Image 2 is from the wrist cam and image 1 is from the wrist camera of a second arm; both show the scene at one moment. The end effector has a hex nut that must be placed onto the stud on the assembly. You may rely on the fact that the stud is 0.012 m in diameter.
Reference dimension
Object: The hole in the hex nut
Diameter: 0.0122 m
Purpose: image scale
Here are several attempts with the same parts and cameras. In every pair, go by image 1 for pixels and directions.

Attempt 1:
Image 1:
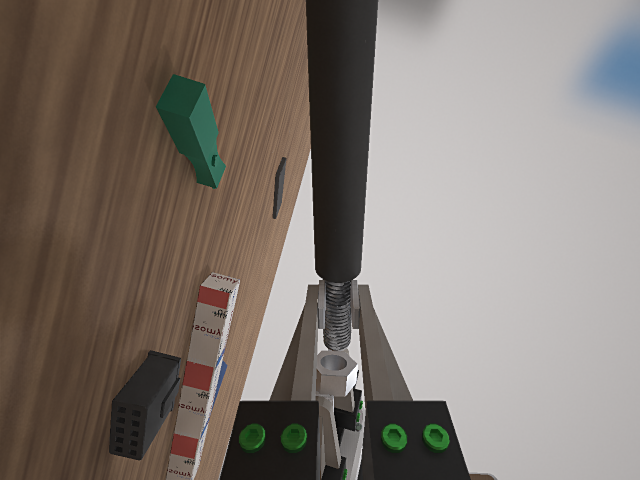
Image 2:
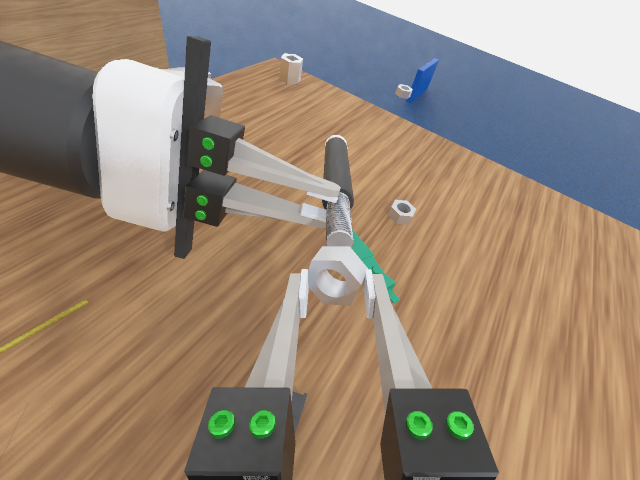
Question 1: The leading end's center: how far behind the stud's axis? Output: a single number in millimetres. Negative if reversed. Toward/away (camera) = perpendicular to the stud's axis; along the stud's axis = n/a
0.6

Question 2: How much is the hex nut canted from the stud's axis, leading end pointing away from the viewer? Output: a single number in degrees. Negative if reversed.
20

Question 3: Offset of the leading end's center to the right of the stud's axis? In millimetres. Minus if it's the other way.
-1.3

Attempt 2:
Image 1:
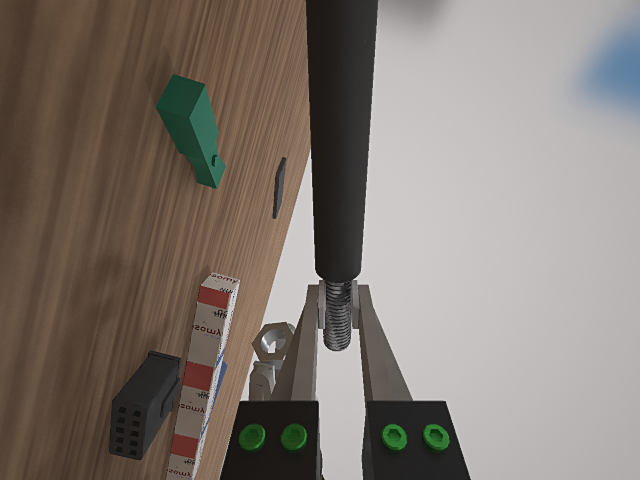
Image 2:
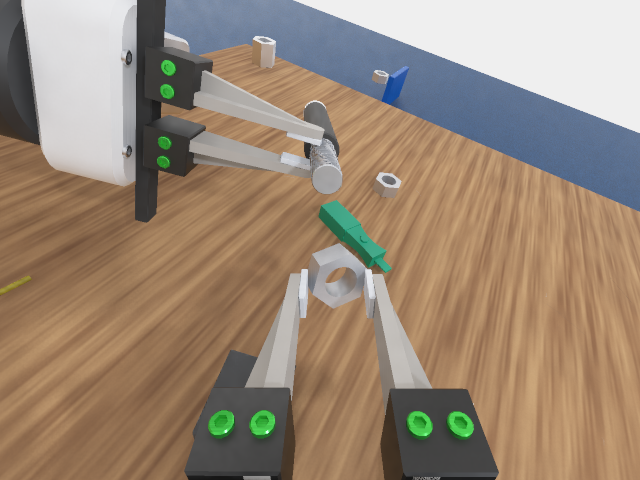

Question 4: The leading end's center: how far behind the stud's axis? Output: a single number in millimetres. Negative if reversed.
13.6

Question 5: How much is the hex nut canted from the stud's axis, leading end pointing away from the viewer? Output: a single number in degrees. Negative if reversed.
-12

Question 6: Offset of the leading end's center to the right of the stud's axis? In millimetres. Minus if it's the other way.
-28.4

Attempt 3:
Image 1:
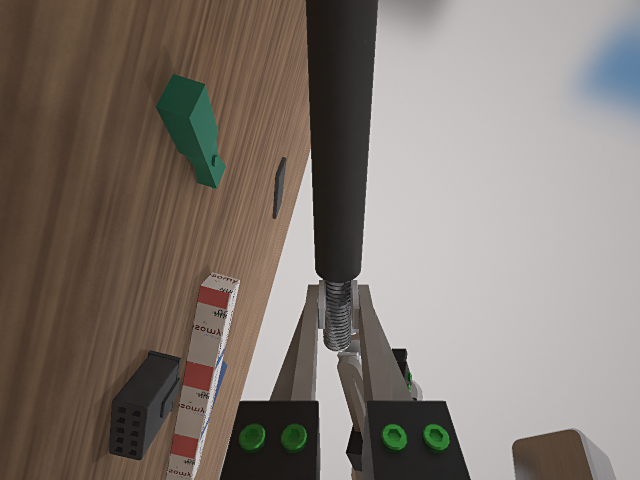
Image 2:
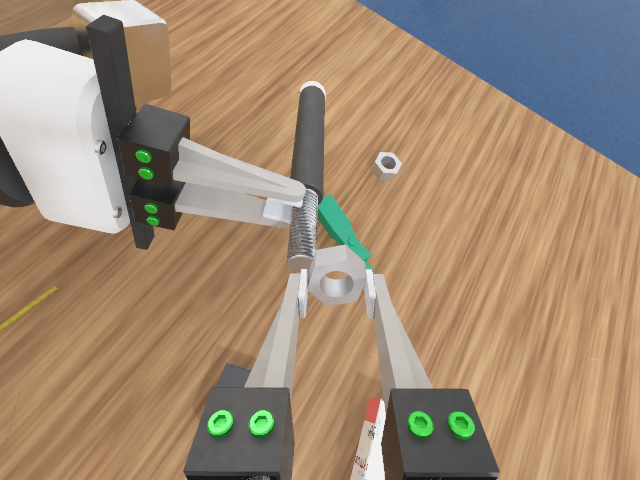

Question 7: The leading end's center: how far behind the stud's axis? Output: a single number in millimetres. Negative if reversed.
12.6

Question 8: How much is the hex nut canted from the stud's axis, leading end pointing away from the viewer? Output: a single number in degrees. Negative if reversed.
5

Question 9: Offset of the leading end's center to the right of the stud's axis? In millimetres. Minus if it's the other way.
7.0

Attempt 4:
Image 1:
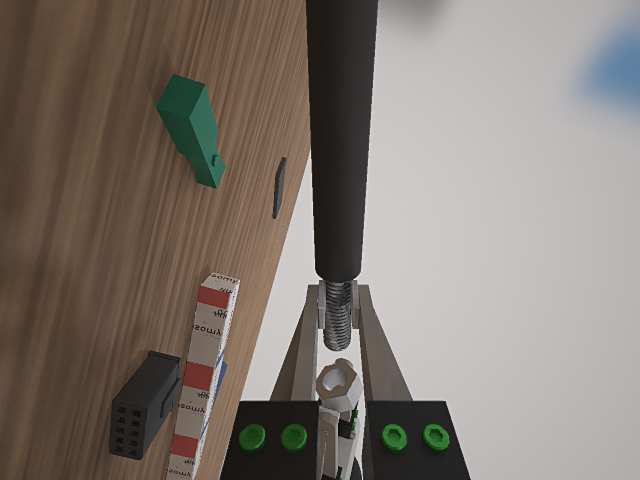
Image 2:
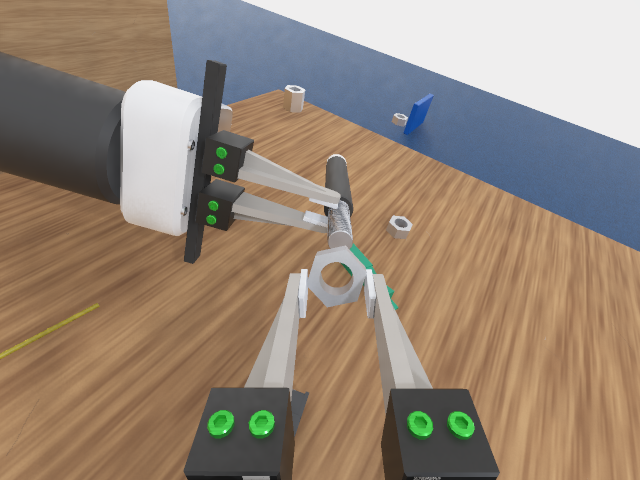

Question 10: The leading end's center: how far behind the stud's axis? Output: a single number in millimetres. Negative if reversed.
-1.8

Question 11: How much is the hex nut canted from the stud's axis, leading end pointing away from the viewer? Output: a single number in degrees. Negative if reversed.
8

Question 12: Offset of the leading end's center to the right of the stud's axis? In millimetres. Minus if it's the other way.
-0.7
